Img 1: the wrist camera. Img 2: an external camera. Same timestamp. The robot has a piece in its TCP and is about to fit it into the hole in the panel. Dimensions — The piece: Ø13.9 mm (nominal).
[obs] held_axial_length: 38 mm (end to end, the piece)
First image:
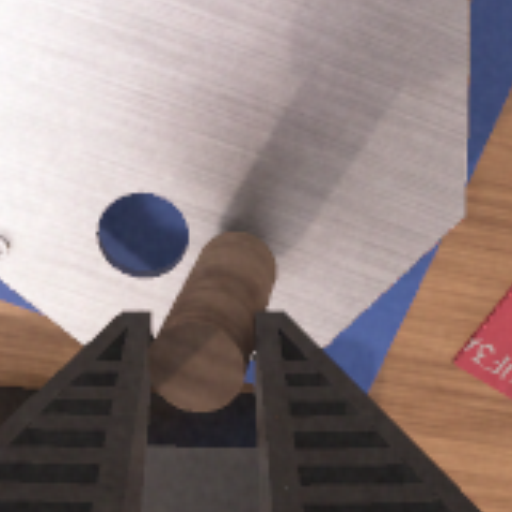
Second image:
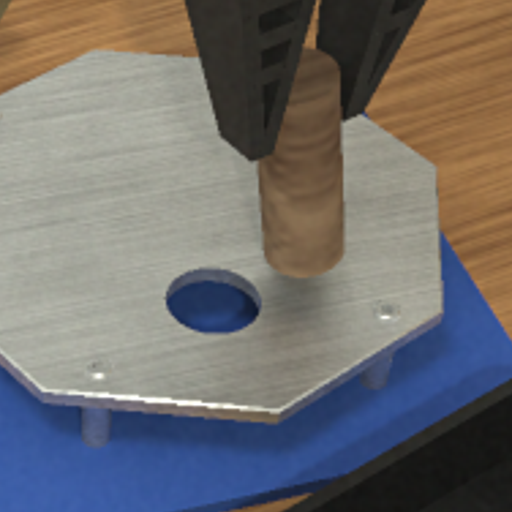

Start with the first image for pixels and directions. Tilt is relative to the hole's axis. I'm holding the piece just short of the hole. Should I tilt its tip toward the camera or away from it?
Toward the camera.
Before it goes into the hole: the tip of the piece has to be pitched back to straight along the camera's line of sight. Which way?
Toward the lens
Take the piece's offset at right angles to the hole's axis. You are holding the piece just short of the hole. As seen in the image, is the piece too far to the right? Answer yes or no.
Yes
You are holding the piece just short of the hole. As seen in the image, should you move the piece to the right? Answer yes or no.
No
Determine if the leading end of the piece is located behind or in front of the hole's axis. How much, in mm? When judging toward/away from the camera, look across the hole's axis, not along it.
Behind, 1.2 mm
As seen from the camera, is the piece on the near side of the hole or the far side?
far
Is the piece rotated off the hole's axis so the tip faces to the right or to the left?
Right
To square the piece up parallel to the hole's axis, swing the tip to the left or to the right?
Left
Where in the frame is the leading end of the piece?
(236, 269)
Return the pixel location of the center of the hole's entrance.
(142, 236)
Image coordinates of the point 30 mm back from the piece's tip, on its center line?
(205, 344)
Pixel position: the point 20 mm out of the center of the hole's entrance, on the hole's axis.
(130, 286)
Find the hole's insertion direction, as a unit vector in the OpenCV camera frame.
[0.03, -0.40, 0.92]
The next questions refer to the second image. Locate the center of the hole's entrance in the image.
(213, 300)
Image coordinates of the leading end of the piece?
(304, 248)
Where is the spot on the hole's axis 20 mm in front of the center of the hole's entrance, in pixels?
(222, 211)
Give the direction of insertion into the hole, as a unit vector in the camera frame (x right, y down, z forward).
[-0.02, 0.67, 0.74]
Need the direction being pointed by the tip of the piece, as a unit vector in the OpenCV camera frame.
[0.13, 0.65, 0.75]
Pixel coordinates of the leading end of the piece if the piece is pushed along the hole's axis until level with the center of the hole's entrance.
(300, 273)
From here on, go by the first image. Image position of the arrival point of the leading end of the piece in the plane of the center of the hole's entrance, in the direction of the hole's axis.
(237, 255)
